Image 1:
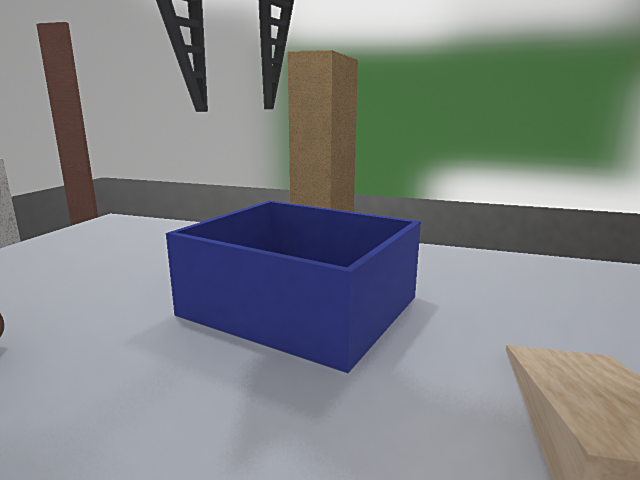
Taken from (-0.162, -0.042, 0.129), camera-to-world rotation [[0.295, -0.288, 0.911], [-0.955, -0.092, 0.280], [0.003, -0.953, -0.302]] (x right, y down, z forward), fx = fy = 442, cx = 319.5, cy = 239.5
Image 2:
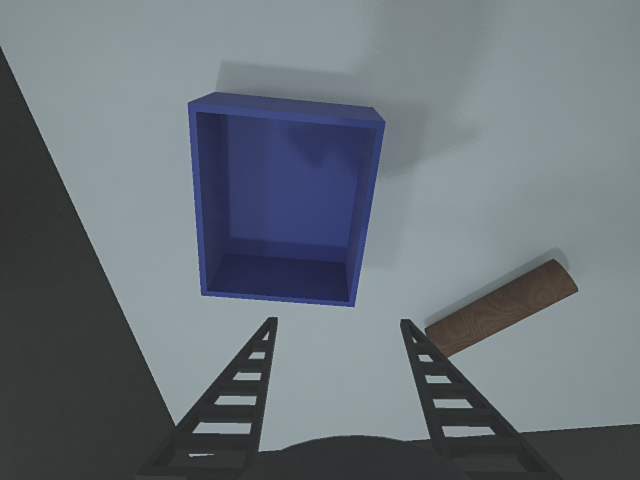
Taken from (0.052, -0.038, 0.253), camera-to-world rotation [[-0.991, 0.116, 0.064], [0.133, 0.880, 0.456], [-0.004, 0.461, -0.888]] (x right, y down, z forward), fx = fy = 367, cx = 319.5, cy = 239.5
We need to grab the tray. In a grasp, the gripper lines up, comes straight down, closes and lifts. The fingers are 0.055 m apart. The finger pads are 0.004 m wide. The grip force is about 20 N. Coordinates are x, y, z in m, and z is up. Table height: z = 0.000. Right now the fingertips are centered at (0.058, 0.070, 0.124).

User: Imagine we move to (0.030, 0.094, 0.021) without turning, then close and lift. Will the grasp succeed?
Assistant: Yes

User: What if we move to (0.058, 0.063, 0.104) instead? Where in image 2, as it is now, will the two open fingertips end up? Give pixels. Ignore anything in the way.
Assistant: (279, 281) and (392, 283)

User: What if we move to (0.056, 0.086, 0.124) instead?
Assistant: (288, 346) and (405, 348)

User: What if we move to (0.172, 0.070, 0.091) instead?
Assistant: (78, 302) and (179, 304)

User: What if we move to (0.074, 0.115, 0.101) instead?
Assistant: (268, 359) and (366, 360)

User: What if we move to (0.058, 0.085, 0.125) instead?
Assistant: (283, 346) and (401, 348)

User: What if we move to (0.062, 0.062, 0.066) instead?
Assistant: (279, 243) and (374, 245)

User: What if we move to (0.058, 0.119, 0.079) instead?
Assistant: (300, 334) and (389, 335)

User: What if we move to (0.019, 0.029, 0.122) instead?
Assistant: (356, 227) and (495, 229)
